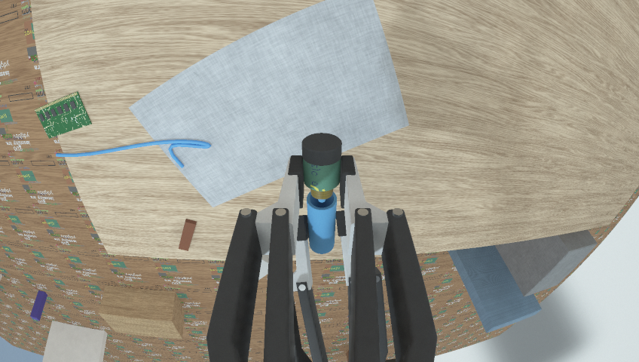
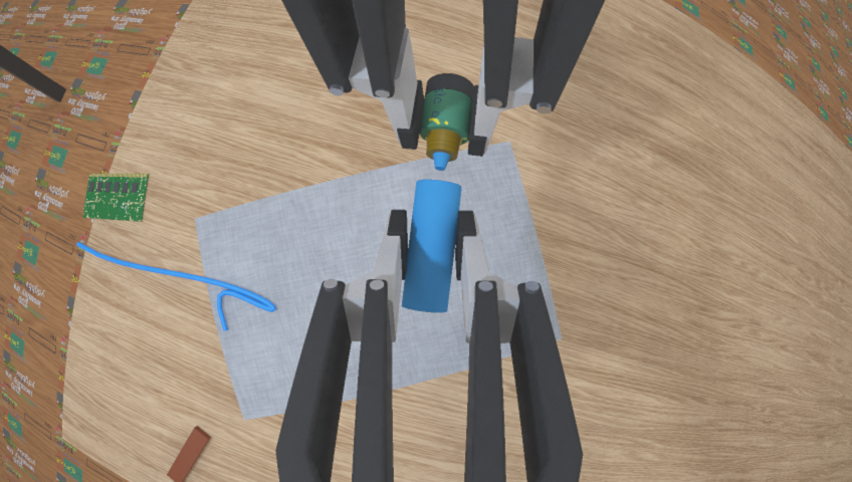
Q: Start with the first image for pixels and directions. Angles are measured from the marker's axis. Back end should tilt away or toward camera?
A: toward
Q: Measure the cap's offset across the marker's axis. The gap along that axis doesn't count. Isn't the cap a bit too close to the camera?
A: No
